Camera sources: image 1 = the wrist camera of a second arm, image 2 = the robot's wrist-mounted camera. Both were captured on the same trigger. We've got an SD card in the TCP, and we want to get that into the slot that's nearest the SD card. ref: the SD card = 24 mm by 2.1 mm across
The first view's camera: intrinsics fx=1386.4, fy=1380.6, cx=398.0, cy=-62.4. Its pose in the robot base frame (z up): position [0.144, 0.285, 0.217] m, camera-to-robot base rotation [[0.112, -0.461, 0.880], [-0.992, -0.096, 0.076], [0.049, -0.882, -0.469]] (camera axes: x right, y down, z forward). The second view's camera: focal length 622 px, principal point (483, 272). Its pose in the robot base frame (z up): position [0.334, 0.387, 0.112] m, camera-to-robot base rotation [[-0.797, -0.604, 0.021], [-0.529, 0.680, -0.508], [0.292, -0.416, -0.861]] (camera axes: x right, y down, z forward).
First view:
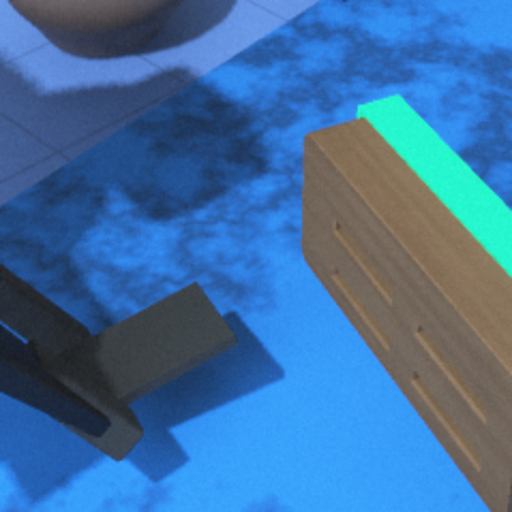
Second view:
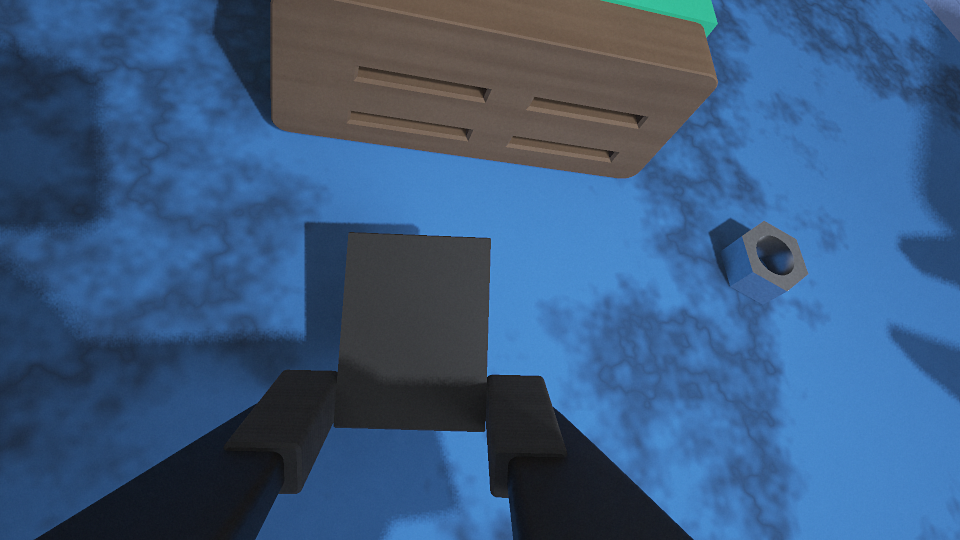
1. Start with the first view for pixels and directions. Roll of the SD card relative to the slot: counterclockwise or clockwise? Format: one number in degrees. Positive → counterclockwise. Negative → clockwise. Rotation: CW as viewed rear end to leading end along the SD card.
15

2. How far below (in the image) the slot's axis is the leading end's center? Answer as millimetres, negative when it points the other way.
0.2

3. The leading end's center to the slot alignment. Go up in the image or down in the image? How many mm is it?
0.2 mm up

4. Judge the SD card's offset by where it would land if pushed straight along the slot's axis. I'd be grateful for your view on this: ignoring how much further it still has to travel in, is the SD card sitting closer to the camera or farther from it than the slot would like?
farther

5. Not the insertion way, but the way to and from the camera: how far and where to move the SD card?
1.0 mm closer to the camera

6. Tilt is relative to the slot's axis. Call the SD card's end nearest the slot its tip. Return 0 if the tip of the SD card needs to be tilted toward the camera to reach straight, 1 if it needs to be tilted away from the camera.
1

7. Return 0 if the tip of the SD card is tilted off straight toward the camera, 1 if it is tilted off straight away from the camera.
0

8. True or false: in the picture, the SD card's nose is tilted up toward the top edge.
True

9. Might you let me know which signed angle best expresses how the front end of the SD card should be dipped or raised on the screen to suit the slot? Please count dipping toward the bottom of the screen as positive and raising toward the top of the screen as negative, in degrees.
+10°
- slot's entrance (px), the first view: (361, 259)
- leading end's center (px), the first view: (216, 311)
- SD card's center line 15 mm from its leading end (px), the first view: (147, 348)
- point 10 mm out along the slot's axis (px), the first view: (318, 274)
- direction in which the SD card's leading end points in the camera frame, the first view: [0.85, -0.40, 0.33]
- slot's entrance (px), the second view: (423, 85)
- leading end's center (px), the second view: (420, 236)
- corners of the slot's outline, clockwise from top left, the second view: (358, 68), (487, 90), (483, 100), (357, 79)
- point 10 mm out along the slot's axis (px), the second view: (424, 127)
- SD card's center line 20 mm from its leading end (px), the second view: (414, 354)
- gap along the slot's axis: 32.4 mm
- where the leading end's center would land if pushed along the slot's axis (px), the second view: (419, 87)
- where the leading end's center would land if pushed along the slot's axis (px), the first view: (359, 261)

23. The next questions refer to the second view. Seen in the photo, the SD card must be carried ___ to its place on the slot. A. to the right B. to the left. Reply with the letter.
A
